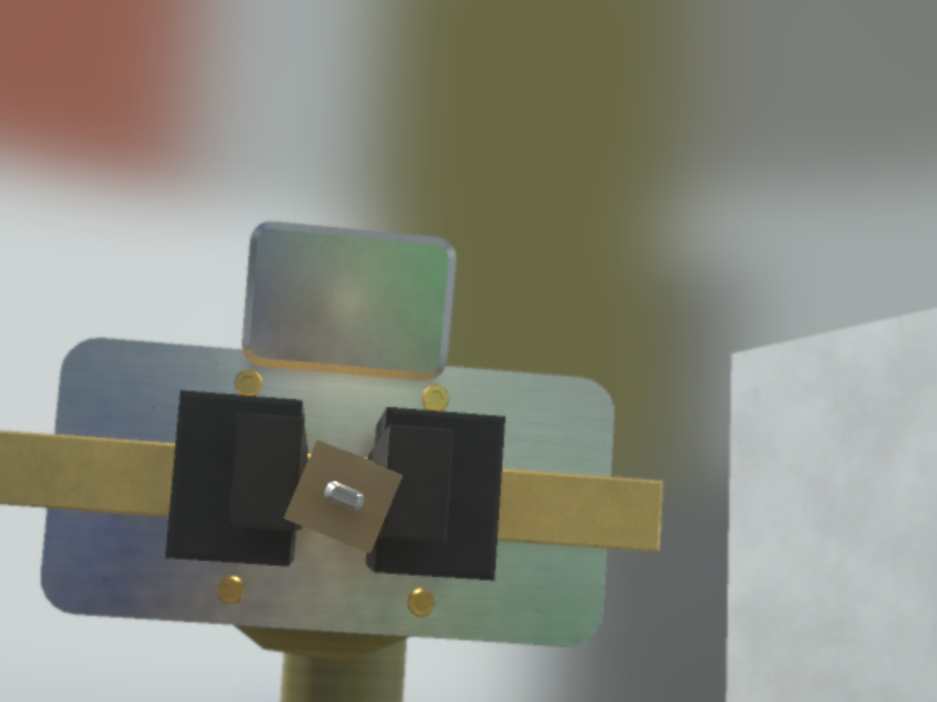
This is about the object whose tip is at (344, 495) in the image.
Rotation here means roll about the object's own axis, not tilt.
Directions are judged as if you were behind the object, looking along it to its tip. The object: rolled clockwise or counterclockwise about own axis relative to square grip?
counterclockwise

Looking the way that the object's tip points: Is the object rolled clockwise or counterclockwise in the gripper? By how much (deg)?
counterclockwise, 18.3°
